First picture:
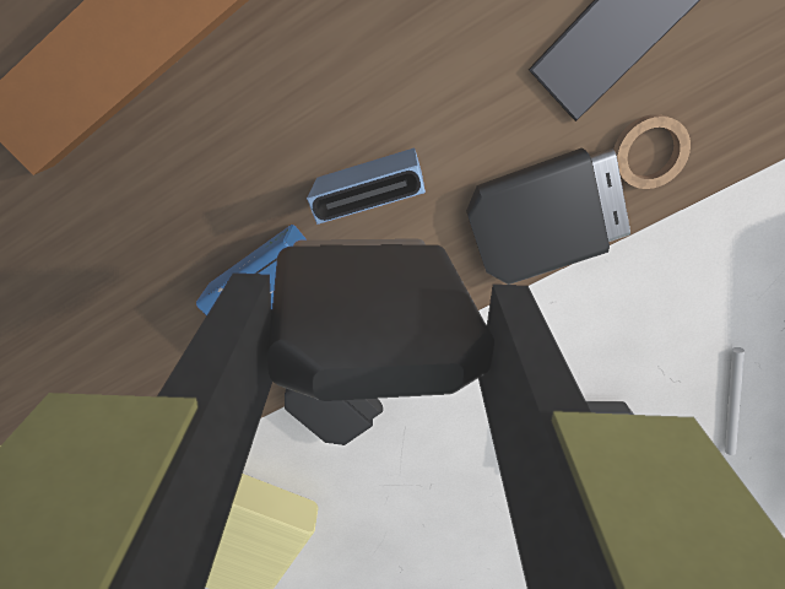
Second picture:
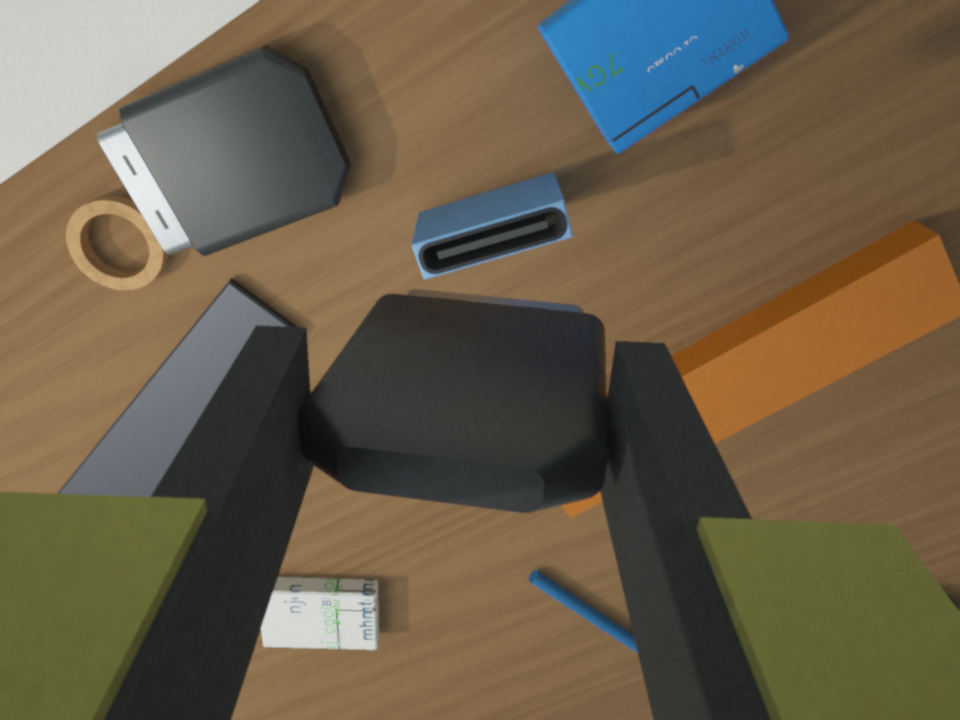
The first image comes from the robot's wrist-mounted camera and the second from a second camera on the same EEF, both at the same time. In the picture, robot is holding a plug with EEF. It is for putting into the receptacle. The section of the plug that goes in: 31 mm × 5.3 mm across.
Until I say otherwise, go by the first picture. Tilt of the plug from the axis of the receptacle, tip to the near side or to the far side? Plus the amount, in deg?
Near side, 1 degree
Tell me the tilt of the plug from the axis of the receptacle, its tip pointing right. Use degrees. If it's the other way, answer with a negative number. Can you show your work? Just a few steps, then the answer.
Tip at [360, 249]
50 mm back along its center line: [389, 382]
If it were straight, that would be at [341, 375]
The difference has a component of 48.5 px right
At about 6.55 px/mm, that's 48.5 / 6.55 = 7.4 mm
Its tail end leans asin(7.4 / 50) = 9° that way, so its tip points left
So: -9
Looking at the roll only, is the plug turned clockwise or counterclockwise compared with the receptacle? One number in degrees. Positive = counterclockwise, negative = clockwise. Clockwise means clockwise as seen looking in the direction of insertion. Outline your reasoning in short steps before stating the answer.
Across its tip, its midline runs from [292, 250] to [425, 248]
Matched to the receptacle, that would run from [297, 270] to [422, 228]
So it's rolled about 20° clockwise
So: -20
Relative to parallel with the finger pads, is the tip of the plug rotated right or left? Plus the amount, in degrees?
Left, 8 degrees
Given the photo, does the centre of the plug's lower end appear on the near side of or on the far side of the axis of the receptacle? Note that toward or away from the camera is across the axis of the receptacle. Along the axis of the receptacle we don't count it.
Far side
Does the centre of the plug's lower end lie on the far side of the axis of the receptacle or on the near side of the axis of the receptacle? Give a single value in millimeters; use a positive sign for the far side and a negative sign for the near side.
1.0
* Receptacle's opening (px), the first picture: [365, 195]
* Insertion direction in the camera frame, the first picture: [0.00, -0.46, 0.89]
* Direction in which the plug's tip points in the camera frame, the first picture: [-0.15, -0.48, 0.86]
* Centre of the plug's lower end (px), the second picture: [494, 310]
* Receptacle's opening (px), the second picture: [492, 241]
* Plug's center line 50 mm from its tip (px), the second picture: [438, 479]
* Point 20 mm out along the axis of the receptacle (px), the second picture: [494, 275]
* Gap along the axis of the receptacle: 39.0 mm
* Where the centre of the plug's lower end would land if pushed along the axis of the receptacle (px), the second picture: [490, 236]
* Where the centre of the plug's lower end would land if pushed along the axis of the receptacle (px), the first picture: [367, 199]
